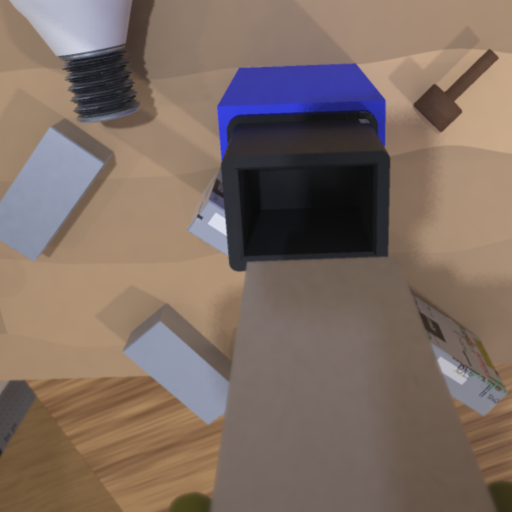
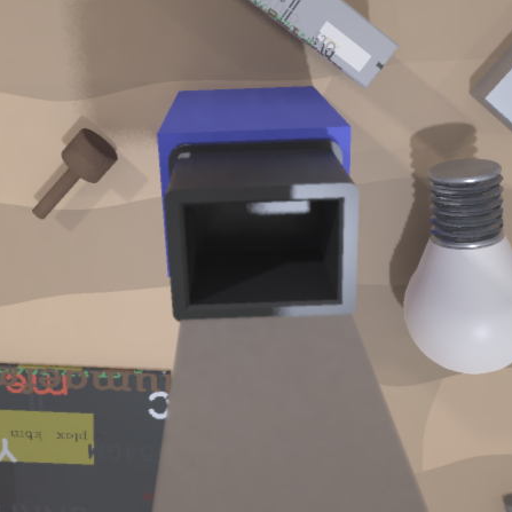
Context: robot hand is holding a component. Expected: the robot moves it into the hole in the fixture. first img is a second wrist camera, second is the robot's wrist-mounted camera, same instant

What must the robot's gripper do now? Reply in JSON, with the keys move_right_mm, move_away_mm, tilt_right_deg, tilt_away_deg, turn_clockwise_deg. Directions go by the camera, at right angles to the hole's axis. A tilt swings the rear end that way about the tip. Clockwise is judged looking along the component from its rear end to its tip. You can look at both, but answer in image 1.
{"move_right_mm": -1.6, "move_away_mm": 0.8, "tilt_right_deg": 0, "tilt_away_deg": 0, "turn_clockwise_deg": 0}
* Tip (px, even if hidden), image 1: [322, 298]
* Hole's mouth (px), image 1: [307, 213]
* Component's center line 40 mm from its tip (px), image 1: [342, 481]
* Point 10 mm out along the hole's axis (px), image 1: [308, 229]
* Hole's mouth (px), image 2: [262, 255]
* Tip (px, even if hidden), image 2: [266, 361]
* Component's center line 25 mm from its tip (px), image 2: [278, 470]
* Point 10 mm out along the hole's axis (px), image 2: [265, 273]
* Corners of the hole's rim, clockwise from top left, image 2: [182, 206], [340, 201], [338, 301], [189, 307]
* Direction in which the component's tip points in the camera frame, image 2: [-0.01, -0.34, 0.94]
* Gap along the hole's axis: 42.2 mm
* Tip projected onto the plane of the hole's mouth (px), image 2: [255, 259]
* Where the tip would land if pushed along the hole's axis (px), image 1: [313, 209]
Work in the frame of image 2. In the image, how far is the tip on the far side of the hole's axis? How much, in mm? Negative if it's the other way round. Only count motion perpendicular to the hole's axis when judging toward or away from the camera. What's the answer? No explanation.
+0.8
